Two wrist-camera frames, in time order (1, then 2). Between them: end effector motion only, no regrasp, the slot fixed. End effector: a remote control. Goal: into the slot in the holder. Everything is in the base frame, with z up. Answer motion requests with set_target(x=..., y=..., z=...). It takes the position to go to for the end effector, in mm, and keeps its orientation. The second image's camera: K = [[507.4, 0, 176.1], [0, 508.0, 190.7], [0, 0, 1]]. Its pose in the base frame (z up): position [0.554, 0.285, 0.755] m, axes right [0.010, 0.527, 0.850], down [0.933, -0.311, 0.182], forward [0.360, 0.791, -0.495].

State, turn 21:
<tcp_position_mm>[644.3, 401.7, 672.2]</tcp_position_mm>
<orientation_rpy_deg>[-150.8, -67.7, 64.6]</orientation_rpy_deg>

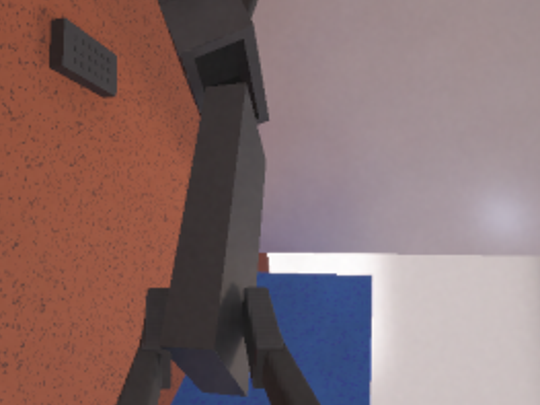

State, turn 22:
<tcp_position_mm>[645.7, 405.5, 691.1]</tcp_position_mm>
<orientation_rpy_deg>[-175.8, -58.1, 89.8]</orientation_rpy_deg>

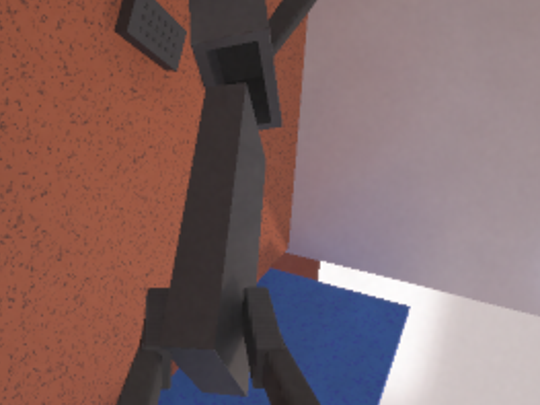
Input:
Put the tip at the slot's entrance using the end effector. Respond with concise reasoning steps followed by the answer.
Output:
Now at [645.7, 405.5, 691.1]
Move by [-11.7, 13.2, -5.3]
x: 645.7 - 11.7 = 634.0
y: 405.5 + 13.2 = 418.7
z: 691.1 - 5.3 = 685.8
Answer: set_target(x=634.0, y=418.7, z=685.8)

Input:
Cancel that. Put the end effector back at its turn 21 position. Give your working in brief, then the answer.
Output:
Now at [645.7, 405.5, 691.1]
Move by [-1.4, -3.8, -18.9]
x: 645.7 - 1.4 = 644.3
y: 405.5 - 3.8 = 401.7
z: 691.1 - 18.9 = 672.2
Answer: set_target(x=644.3, y=401.7, z=672.2)

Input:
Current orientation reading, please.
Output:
[-175.8, -58.1, 89.8]
